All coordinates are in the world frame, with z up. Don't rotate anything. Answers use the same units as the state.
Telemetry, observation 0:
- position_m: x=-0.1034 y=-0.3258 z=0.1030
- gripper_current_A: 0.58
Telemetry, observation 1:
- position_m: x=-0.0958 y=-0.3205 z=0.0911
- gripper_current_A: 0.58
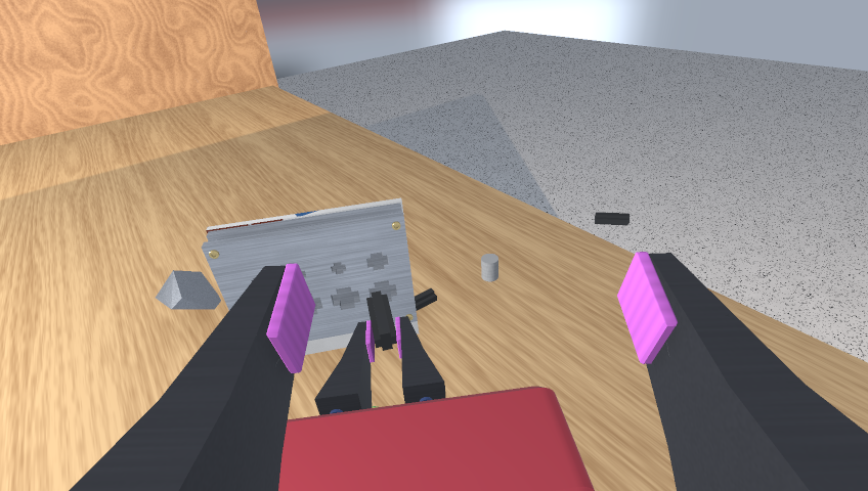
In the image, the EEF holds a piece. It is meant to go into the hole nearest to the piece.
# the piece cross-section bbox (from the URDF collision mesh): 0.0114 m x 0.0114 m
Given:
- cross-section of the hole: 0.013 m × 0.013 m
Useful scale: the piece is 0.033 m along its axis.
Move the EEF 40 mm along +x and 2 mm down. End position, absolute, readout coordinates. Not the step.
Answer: x=-0.0558 y=-0.3205 z=0.0891

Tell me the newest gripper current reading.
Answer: 0.58 A

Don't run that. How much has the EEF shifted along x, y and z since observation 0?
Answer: x=0.0076 y=0.0053 z=-0.0119
